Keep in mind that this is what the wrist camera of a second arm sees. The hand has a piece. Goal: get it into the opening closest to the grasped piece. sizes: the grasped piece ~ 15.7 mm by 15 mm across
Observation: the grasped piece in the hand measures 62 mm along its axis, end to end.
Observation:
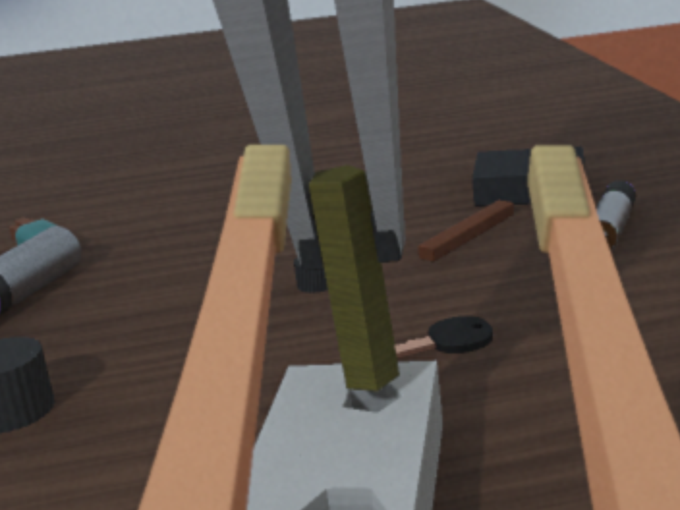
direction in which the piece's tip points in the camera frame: [0.14, 0.94, 0.31]

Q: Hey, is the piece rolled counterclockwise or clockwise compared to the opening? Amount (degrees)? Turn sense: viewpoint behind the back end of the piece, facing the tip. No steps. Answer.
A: counterclockwise, 1°
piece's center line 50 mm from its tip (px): (343, 216)

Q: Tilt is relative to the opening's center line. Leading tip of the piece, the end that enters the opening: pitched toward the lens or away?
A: Toward the lens

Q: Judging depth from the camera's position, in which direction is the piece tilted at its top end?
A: Away from the camera's position
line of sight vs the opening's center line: 60°
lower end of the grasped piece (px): (371, 379)
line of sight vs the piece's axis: 62°
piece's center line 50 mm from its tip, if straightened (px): (351, 217)

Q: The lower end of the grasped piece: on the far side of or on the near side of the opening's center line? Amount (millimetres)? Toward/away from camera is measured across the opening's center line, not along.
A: far side, 2.0 mm

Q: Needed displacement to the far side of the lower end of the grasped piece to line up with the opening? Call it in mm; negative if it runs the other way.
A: -2.0
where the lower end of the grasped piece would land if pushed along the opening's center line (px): (373, 392)
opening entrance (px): (371, 396)
